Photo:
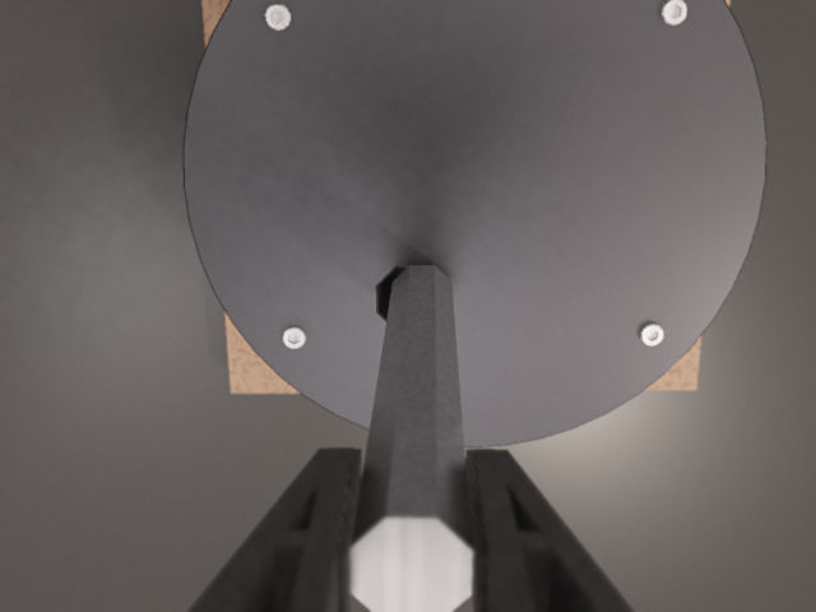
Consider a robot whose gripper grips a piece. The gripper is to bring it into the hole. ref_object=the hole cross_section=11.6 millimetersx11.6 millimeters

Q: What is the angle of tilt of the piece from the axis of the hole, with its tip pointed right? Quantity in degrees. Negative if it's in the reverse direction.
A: 1
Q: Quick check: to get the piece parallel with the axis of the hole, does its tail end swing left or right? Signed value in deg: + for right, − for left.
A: 1
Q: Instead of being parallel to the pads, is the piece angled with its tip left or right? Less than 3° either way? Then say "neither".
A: neither
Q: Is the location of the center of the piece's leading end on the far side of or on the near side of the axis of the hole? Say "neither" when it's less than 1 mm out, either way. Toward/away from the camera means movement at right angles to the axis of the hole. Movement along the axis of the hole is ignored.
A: Near side
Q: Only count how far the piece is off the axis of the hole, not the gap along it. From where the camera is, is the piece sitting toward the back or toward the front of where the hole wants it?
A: front
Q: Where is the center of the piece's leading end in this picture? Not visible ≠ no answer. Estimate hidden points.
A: (422, 293)
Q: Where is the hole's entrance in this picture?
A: (410, 299)
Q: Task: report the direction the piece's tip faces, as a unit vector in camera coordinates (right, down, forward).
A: [0.03, -0.29, 0.96]
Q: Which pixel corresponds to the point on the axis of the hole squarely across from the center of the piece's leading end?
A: (410, 301)
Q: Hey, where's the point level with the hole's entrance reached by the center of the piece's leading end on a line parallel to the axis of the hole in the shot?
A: (422, 291)
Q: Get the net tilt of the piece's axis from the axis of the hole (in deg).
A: 1°
